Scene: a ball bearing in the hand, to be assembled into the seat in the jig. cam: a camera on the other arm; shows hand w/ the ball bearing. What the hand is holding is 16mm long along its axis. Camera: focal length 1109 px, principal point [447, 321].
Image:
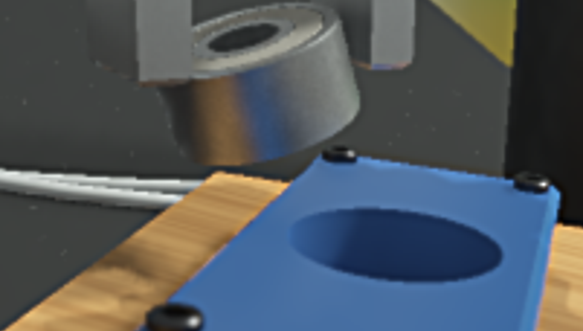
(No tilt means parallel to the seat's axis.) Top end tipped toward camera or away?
toward
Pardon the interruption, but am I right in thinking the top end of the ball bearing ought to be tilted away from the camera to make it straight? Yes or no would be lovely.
Yes
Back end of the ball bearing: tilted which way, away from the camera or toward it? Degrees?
Toward the camera, 9°
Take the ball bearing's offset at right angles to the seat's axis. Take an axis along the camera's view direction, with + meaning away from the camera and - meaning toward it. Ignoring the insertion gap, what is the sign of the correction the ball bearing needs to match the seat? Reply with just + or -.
-
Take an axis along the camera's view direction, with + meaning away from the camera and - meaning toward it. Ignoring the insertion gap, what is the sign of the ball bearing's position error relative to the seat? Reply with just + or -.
+
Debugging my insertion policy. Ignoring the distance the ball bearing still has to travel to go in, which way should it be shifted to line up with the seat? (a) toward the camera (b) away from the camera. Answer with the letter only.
a
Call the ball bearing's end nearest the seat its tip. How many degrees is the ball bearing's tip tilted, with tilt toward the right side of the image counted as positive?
18°
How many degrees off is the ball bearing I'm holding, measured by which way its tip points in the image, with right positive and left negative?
18°
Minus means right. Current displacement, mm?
22.1 mm
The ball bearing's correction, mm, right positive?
22.1 mm
